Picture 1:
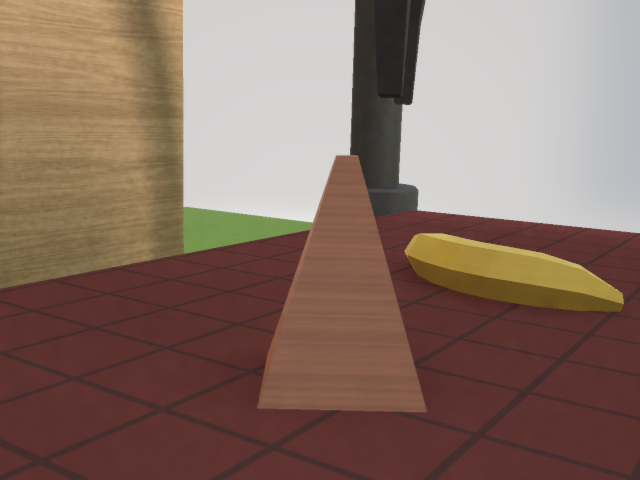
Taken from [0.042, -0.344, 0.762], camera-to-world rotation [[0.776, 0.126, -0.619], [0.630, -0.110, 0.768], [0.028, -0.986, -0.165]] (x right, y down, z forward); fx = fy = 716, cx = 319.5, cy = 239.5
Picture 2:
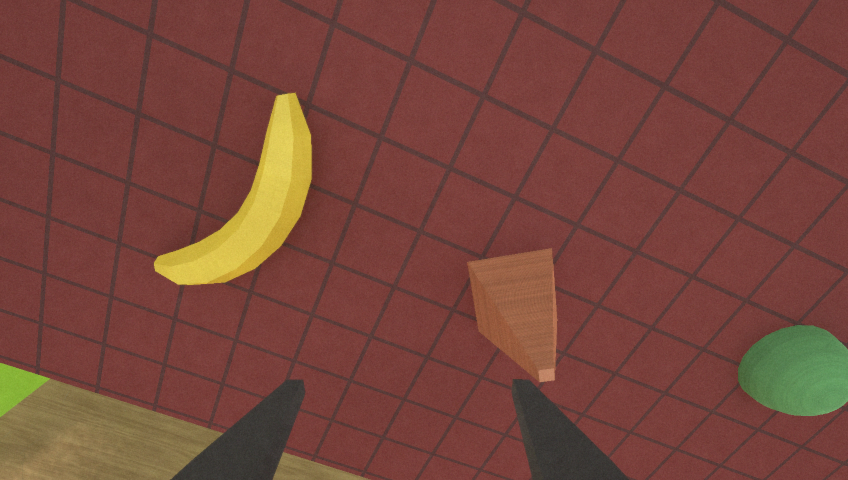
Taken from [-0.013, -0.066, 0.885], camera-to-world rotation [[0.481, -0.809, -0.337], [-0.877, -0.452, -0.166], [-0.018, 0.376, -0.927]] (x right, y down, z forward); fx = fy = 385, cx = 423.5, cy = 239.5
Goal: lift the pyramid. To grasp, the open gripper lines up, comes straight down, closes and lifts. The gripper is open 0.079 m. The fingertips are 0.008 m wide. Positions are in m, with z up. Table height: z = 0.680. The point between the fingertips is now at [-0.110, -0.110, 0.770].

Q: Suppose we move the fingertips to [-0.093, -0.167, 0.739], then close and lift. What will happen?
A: It's held firmly, and lifts cleanly.

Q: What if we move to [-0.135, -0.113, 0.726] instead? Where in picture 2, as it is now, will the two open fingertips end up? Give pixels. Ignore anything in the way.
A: [318, 358] and [472, 357]

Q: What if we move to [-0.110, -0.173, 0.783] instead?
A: [447, 474] and [658, 475]

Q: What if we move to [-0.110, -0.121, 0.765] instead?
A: [334, 385] and [532, 385]

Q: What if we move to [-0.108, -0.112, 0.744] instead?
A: [328, 342] and [506, 341]

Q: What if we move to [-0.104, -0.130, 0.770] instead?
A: [357, 395] and [563, 395]

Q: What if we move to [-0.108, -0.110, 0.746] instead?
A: [322, 342] and [503, 341]

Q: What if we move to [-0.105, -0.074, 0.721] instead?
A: [269, 274] and [433, 273]

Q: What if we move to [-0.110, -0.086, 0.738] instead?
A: [276, 311] and [452, 311]
